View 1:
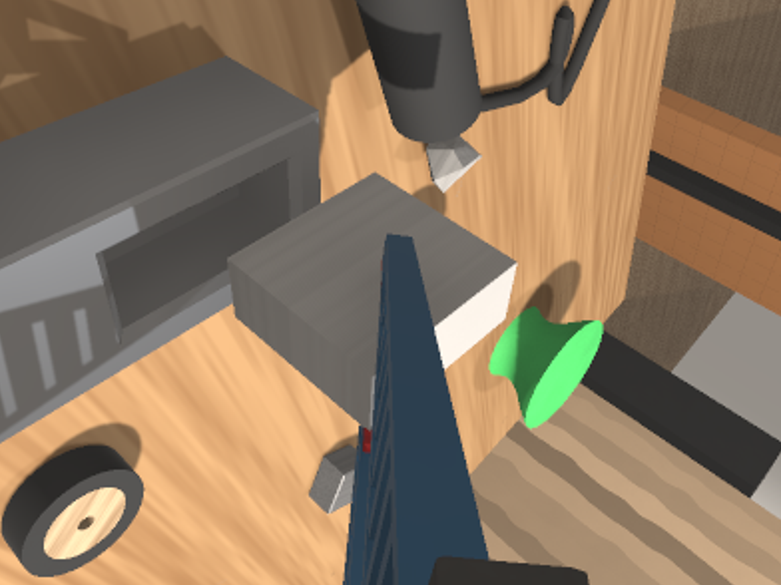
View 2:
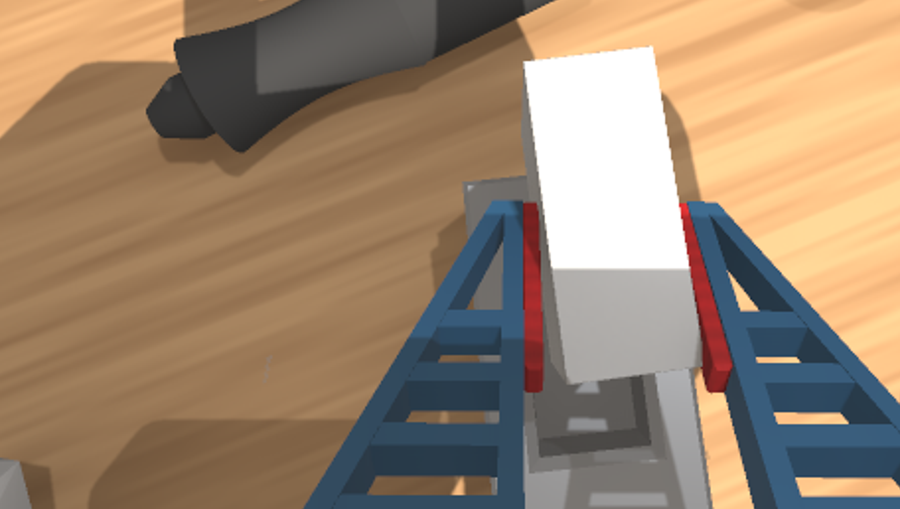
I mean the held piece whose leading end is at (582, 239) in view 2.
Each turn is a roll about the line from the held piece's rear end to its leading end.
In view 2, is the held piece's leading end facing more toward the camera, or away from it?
away

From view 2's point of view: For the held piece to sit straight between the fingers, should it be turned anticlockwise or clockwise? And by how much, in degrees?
8° clockwise
